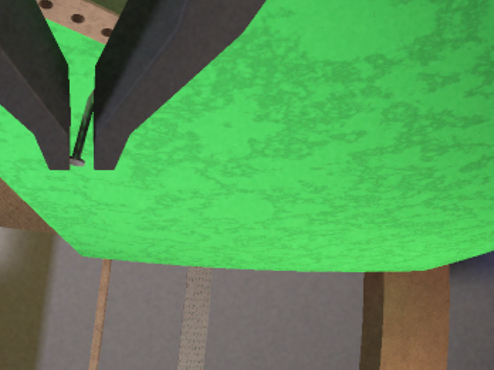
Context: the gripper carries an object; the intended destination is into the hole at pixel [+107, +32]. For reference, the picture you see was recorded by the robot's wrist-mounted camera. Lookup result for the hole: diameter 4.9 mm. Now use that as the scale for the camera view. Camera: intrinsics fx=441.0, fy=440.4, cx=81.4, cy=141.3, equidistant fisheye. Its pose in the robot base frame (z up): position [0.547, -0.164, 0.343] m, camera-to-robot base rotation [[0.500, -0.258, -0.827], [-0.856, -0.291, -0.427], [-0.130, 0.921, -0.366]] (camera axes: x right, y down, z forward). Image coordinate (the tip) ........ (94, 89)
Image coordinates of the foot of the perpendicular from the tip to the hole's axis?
(101, 83)
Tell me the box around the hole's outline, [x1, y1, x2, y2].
[100, 28, 115, 36]
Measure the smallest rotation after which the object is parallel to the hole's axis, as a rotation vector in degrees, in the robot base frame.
[5, 3, 0]
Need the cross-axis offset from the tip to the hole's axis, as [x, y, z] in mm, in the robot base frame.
[5.0, 0.4, 0.0]
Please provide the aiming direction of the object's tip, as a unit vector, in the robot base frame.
[0.05, -0.09, -0.99]
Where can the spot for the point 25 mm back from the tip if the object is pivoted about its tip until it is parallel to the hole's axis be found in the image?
(84, 160)
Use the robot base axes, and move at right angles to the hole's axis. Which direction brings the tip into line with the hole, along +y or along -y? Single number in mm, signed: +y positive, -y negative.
0
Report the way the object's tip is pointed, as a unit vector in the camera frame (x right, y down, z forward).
[0.24, -0.90, 0.36]
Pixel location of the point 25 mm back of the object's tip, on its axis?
(75, 159)
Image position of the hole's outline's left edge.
(100, 31)
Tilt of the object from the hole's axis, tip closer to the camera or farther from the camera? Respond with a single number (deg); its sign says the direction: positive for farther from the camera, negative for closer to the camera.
0.0
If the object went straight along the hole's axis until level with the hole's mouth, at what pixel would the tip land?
(100, 39)
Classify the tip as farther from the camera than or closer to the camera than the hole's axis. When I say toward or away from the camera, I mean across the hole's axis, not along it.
Farther
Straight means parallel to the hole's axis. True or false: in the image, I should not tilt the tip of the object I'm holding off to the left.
False
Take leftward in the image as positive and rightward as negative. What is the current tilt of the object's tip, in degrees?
-6.2°
